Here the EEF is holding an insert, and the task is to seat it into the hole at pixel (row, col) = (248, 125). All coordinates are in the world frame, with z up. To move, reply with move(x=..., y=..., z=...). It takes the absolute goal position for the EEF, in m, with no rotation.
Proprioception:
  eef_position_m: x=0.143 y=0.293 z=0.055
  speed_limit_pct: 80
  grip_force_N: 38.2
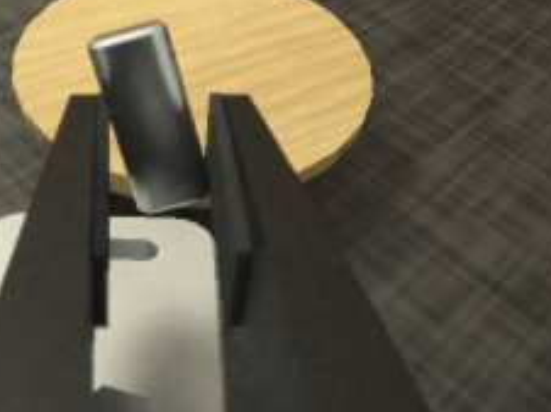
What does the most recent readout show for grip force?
38.2 N
